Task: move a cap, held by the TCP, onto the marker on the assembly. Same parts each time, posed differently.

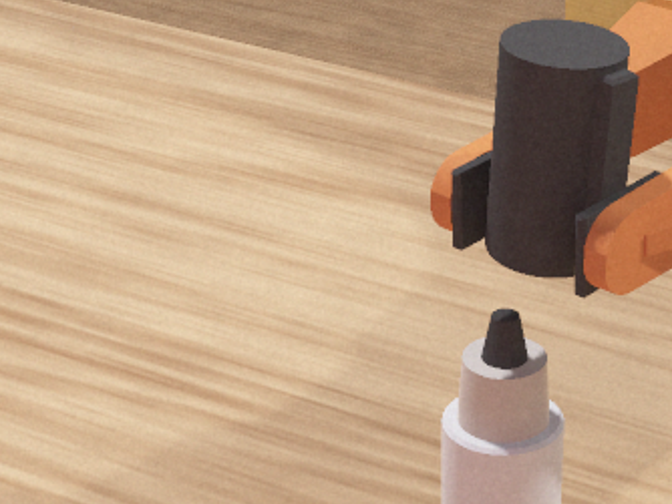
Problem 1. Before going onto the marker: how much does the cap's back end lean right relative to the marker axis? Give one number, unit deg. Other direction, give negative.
3
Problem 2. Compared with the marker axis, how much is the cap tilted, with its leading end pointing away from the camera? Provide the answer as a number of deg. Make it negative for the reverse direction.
1
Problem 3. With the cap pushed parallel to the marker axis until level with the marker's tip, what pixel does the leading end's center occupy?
(543, 331)

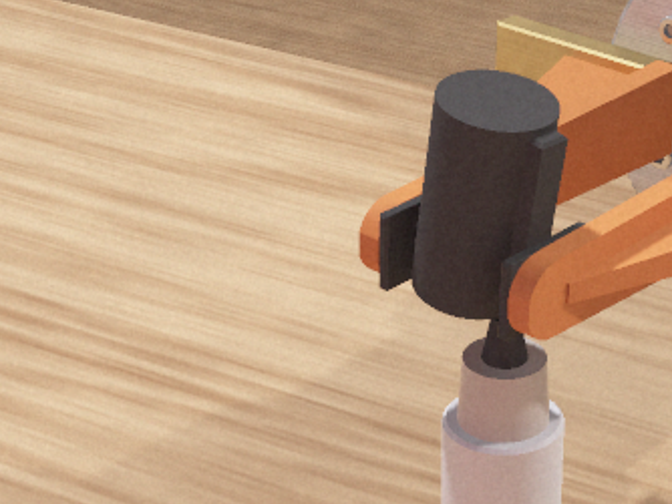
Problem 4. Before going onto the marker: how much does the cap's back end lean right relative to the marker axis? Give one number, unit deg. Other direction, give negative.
7
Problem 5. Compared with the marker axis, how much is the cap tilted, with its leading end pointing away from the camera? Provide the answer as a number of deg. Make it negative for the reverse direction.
5
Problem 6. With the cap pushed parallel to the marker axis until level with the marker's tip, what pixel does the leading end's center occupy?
(469, 311)

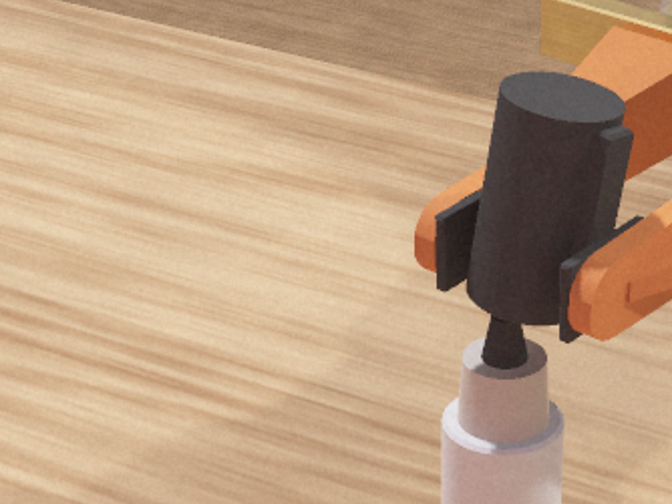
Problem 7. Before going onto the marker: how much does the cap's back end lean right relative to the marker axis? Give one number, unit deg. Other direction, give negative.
8
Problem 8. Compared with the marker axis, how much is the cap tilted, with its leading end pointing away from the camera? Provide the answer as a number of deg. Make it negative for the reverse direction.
-2
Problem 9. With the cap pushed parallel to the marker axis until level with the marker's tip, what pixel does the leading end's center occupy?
(524, 332)

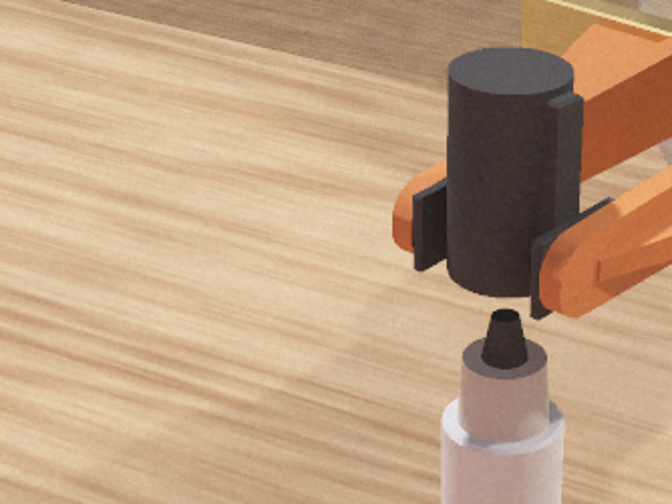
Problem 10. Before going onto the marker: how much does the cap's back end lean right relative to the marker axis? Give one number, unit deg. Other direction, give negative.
0
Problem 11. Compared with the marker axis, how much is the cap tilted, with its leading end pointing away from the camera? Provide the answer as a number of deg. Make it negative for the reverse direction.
0
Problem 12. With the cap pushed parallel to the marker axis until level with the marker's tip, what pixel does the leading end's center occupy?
(505, 315)
